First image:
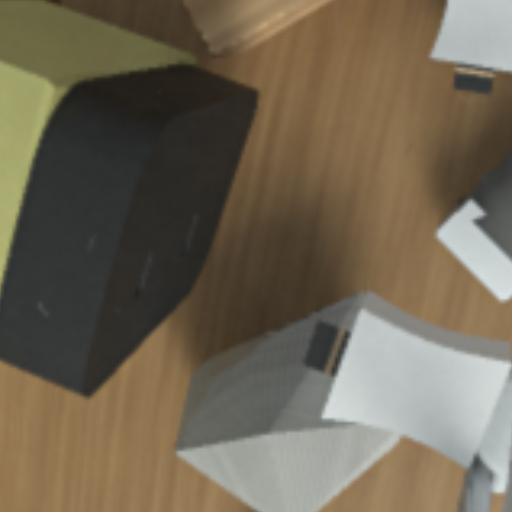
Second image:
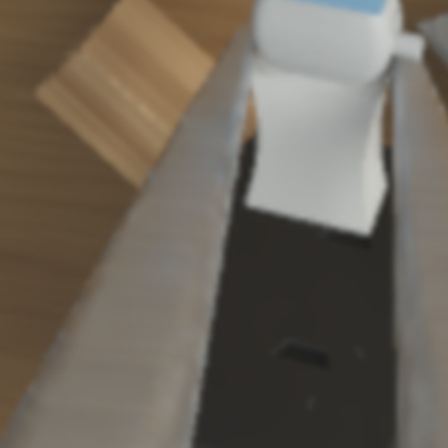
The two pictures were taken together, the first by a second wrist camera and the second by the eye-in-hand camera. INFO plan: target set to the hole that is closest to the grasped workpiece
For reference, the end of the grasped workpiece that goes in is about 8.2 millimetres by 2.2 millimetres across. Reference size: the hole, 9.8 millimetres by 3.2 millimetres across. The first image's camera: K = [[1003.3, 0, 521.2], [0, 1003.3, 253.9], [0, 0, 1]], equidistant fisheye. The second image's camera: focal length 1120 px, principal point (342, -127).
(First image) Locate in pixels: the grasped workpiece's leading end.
(311, 340)
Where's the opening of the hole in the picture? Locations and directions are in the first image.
(144, 272)
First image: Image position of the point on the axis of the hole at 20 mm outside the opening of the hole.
(256, 316)
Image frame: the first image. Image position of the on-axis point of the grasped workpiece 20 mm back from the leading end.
(427, 382)
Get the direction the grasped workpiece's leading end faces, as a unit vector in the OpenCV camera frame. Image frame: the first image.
[-0.93, -0.35, -0.13]
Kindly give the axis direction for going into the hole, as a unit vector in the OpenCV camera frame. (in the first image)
[-0.93, -0.35, -0.13]
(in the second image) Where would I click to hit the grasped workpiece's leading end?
(315, 223)
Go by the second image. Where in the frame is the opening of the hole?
(304, 352)
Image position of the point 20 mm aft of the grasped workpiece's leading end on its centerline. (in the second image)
(320, 123)
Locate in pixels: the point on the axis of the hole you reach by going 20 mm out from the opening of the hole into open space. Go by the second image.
(310, 266)
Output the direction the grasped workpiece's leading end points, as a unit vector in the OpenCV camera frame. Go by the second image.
[-0.05, 0.89, 0.45]
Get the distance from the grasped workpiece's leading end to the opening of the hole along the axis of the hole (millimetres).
29.7
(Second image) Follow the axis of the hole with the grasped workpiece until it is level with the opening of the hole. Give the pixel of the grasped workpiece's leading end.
(306, 354)
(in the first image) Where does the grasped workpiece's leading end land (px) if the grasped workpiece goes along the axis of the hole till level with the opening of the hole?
(143, 275)
